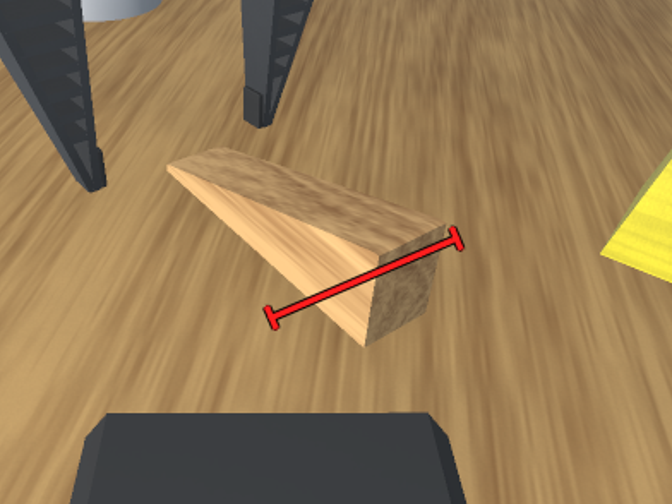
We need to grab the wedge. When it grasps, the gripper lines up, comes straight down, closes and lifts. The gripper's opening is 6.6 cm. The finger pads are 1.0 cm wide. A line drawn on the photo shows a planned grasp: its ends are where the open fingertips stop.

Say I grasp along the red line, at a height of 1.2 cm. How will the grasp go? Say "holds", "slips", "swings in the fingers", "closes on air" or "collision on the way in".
holds
